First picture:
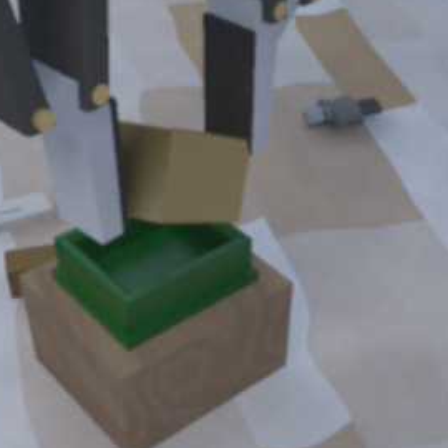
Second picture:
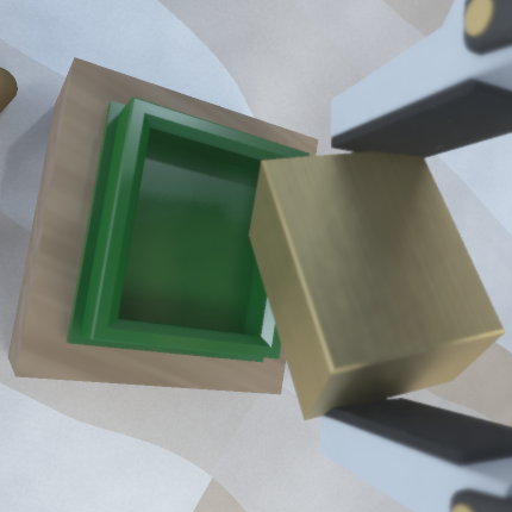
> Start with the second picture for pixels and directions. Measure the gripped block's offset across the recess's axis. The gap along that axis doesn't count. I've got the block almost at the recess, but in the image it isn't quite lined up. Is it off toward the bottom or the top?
bottom

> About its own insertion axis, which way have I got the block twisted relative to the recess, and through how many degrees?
Counterclockwise, through 16.2 degrees.

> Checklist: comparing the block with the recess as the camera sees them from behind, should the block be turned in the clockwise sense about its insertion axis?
Yes

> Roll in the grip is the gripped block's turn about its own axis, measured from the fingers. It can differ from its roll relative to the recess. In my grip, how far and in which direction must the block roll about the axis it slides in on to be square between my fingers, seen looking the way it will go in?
13.4° clockwise

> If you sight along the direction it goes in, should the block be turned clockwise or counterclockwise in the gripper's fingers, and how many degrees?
Clockwise, 13.4 degrees

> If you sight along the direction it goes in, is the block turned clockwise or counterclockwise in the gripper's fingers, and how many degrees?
Counterclockwise, 13.4 degrees

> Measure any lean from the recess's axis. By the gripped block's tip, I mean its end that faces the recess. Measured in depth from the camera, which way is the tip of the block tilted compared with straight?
Away from the camera

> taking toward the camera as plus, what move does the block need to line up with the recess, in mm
+17.7 mm

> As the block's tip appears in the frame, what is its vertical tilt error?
Tip tilted down
